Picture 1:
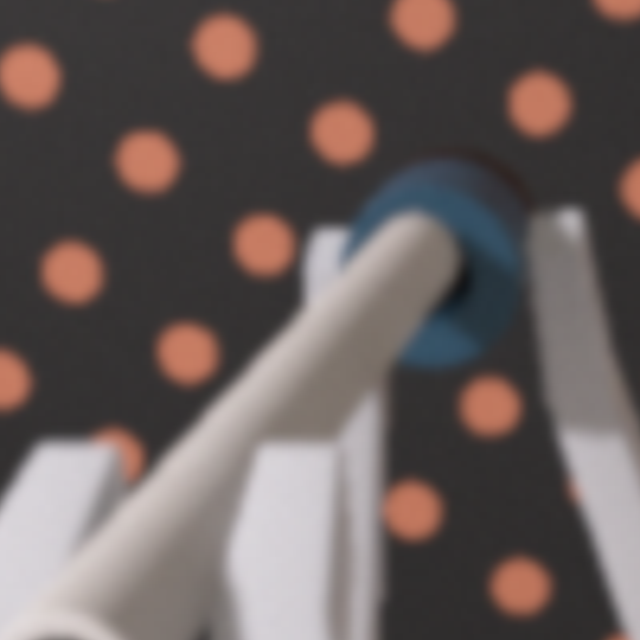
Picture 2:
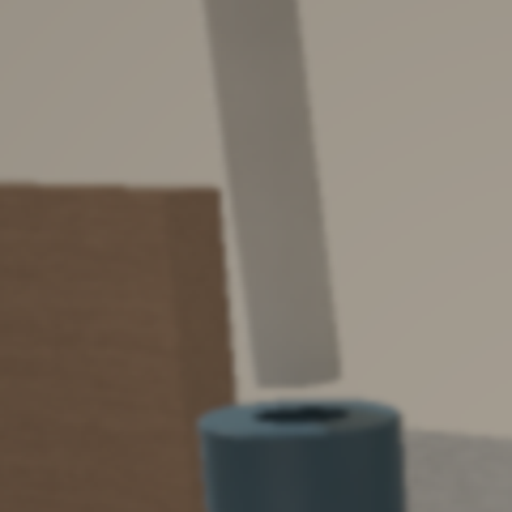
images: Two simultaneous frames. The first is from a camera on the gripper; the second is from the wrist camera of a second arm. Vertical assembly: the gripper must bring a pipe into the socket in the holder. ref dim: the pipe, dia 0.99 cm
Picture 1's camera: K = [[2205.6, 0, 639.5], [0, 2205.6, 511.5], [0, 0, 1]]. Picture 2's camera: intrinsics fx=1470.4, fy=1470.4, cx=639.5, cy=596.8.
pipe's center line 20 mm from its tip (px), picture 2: [273, 196]
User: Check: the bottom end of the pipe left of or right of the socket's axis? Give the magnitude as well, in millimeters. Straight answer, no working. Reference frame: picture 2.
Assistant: 0.2 mm left
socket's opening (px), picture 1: [429, 279]
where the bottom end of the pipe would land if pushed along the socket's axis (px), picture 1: [418, 251]
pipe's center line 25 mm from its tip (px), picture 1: [376, 304]
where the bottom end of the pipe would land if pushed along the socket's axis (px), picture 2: [299, 409]
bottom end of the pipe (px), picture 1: [415, 256]
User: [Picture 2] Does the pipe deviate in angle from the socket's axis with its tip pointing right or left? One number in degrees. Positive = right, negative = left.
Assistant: 3
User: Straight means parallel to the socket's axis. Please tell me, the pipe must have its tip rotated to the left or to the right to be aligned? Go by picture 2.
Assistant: To the left.
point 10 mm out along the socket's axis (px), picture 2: [295, 323]
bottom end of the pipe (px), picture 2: [297, 380]
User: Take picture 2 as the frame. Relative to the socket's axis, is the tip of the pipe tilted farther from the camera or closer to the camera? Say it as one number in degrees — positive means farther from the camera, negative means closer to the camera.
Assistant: 0
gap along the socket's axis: 3.2 mm
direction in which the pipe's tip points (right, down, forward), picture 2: [0.05, 0.95, 0.32]
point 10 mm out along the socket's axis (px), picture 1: [419, 295]
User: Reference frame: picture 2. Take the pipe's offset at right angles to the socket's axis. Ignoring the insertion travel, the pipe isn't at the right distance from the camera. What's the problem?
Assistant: It's too far from the camera.
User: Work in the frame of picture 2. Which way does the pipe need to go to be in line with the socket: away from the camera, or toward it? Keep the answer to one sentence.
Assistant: It needs to go toward the camera.
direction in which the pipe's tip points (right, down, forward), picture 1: [0.07, -0.32, 0.95]
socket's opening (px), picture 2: [301, 414]
